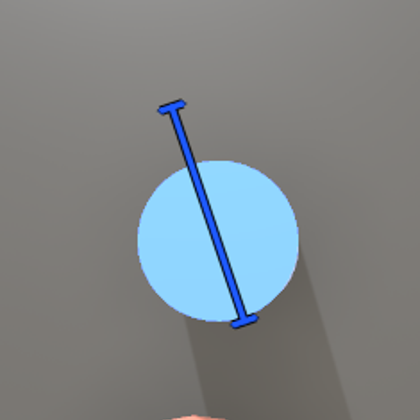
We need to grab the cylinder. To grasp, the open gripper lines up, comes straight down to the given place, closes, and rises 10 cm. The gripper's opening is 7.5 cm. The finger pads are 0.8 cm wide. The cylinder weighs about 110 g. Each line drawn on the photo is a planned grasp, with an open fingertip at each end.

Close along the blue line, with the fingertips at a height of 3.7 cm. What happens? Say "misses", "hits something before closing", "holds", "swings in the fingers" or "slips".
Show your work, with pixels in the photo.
Open fingertips: (171, 107) and (244, 321)
Way in: clear.
The fingers overlap it by 3.0 cm from their tips.
Width at the pads: 4.7 cm
Once gripped, the pads press on it head-on.
Weight: about 110 g
Center of mass: (226, 244), 0.2 cm horizontally from the middle of where it's gripped
The pads can hold that.
Answer: holds
